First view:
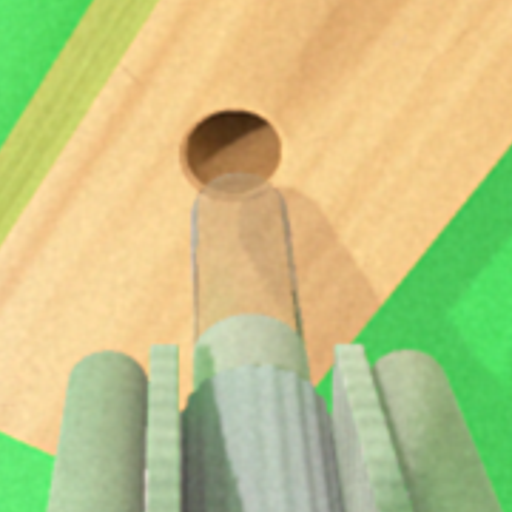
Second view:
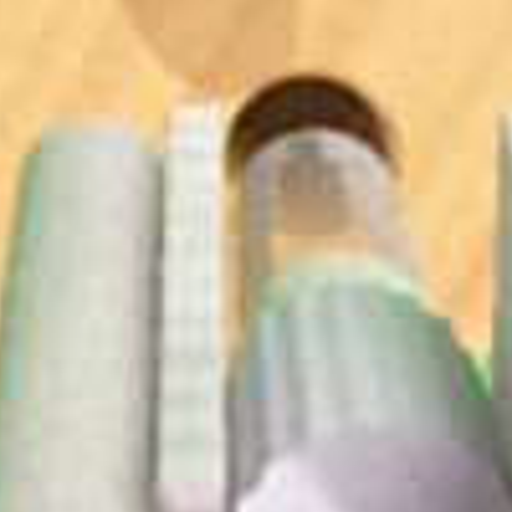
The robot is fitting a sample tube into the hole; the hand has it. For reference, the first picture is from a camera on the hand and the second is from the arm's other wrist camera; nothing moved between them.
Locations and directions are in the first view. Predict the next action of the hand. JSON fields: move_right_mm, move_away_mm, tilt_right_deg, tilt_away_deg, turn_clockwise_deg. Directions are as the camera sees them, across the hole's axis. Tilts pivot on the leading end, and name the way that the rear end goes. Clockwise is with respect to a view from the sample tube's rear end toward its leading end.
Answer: {"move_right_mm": -0.1, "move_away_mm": -0.1, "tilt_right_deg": 0, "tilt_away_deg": 0, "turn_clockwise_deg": 0}
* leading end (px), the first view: [238, 210]
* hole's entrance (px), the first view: [234, 155]
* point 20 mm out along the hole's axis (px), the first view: [243, 280]
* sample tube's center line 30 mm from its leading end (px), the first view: [256, 450]
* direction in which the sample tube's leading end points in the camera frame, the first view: [0.01, -0.44, 0.90]
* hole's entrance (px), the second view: [307, 159]
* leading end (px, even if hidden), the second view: [314, 208]
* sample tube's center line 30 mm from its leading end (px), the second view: [354, 437]
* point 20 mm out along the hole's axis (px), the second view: [326, 277]
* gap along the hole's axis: 9 mm
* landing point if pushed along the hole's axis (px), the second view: [306, 157]
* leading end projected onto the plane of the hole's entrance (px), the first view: [234, 155]
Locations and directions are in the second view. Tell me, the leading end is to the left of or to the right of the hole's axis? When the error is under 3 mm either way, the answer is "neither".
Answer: neither
